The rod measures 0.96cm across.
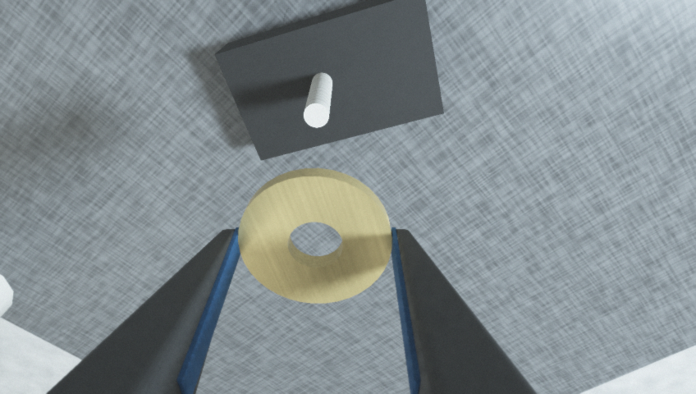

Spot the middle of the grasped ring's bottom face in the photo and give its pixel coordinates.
[316, 234]

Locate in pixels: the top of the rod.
[316, 115]

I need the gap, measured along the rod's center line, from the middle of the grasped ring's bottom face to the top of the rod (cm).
7.34 cm

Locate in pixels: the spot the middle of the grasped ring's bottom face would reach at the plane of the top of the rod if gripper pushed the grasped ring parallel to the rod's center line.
[328, 118]

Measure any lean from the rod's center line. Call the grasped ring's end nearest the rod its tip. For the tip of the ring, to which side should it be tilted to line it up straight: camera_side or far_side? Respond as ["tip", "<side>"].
["tip", "camera_side"]

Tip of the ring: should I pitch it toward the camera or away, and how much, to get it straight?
Toward, 3°
